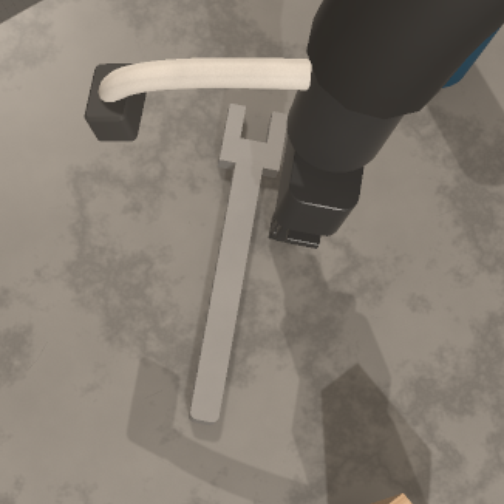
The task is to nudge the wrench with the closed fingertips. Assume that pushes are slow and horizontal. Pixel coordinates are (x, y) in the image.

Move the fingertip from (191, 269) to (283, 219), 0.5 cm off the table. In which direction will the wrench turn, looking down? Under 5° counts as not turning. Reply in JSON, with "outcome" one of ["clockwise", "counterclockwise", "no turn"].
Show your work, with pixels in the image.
In the image, it goes mostly right.
The center of mass is at (233, 247).
The push's line passes through the center of mass.
Pushing right, through the center of mass, slides it with almost no turn.
Answer: {"outcome": "no turn"}
